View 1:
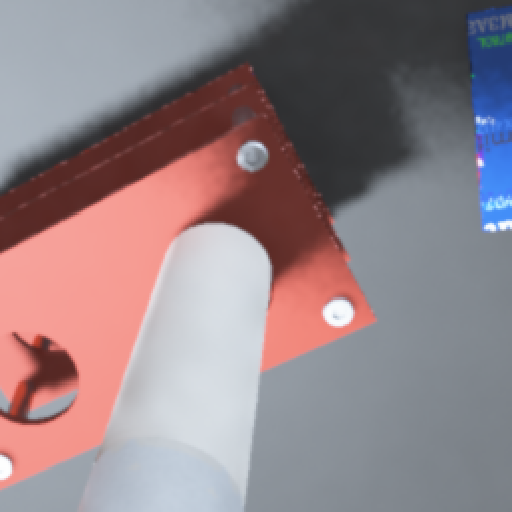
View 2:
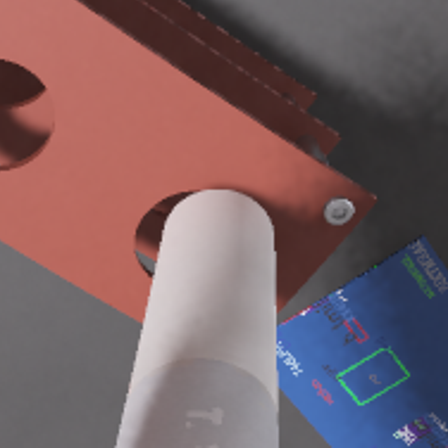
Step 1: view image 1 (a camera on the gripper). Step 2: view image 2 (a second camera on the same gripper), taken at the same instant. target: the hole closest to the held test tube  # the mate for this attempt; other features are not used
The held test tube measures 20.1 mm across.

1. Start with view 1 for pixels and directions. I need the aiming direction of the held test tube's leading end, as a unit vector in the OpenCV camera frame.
[0.24, -0.40, 0.88]
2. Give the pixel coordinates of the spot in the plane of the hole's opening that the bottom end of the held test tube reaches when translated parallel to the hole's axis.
(217, 264)
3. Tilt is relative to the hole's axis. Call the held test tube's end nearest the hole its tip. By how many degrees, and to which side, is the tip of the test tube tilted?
8° to the right
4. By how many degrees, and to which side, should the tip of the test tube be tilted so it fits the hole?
8° to the left
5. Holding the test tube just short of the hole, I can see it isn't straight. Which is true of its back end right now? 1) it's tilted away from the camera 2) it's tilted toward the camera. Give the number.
1
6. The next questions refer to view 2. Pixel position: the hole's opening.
(193, 242)
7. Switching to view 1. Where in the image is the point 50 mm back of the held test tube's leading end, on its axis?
(176, 450)
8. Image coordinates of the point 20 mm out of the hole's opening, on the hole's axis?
(219, 337)
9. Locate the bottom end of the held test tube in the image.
(217, 268)
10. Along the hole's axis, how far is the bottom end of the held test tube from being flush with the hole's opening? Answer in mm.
1.8 mm
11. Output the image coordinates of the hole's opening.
(217, 287)
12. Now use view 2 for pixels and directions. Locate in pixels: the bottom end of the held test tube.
(218, 236)
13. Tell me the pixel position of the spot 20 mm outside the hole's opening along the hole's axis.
(205, 299)
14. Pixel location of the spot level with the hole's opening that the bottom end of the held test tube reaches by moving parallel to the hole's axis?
(217, 232)
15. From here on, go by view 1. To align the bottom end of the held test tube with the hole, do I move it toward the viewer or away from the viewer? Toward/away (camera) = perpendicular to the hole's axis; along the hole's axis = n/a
Away
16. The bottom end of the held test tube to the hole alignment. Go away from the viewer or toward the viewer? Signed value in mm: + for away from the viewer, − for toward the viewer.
+4.9
